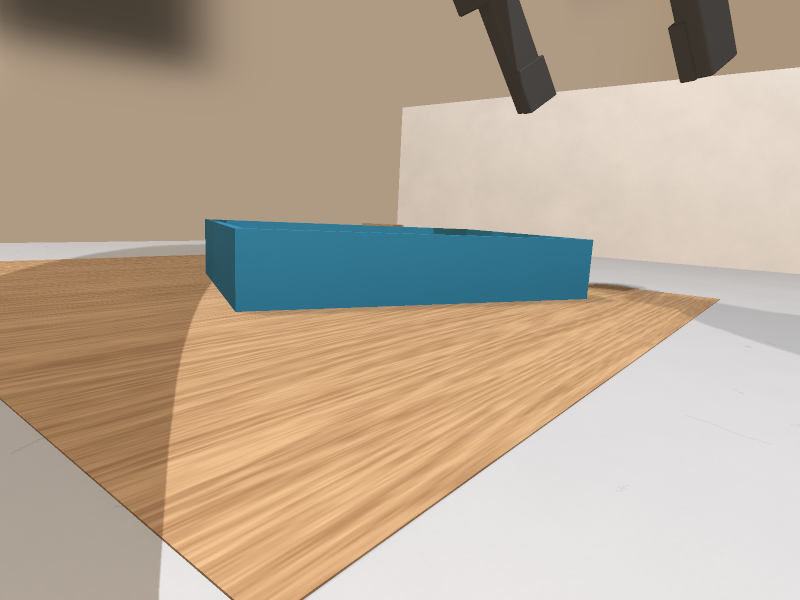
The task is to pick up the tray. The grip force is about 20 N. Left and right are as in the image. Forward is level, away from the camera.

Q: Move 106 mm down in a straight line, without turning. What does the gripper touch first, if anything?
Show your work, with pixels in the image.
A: Path of the gripper's tip: (608, 89) to (588, 272)
Height above the table: 117 mm to 12 mm
After 91 mm, a finger hits the tray at (504, 232).
Answer: The tray
